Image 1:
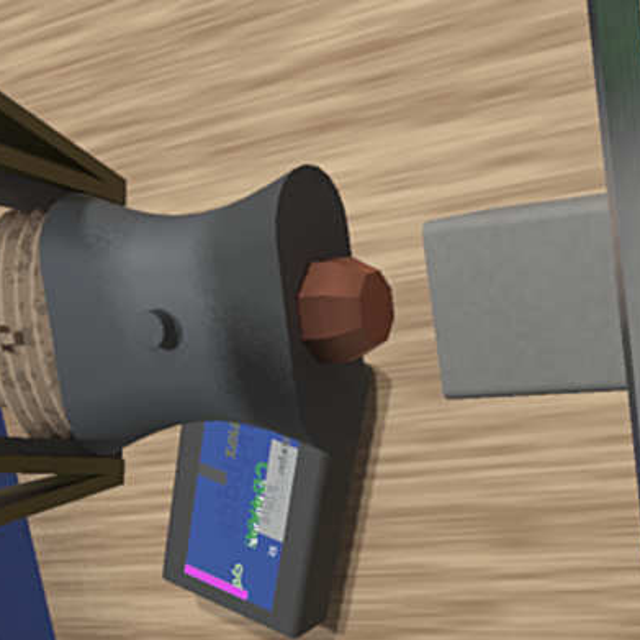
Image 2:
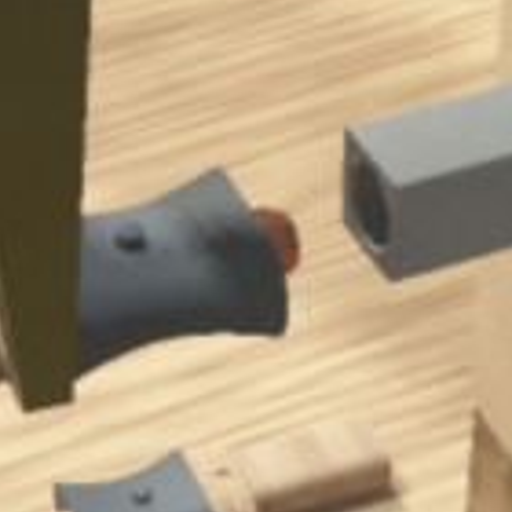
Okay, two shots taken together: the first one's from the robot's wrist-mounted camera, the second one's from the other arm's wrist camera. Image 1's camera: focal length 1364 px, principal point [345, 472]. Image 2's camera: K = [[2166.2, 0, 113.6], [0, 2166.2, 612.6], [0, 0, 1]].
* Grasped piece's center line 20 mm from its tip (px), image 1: [202, 318]
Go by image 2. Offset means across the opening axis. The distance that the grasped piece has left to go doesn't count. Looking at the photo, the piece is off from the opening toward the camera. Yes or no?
No
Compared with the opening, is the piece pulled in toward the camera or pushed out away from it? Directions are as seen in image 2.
Pushed out
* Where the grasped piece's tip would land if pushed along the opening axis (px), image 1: [481, 297]
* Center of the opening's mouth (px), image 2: [368, 206]
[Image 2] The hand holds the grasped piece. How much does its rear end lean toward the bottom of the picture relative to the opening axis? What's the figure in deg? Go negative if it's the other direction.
-3.1
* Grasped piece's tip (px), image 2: [290, 241]
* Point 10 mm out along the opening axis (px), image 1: [375, 309]
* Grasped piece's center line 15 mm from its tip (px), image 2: [179, 266]
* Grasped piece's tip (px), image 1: [377, 307]
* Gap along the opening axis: 11 mm
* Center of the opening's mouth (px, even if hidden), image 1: [471, 300]
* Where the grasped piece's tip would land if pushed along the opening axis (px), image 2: [367, 218]
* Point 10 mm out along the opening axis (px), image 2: [296, 226]
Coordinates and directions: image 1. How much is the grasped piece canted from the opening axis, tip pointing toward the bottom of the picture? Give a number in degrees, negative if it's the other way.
1.6
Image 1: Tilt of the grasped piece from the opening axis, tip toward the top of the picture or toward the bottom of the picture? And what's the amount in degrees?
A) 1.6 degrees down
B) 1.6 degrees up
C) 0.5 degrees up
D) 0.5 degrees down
A
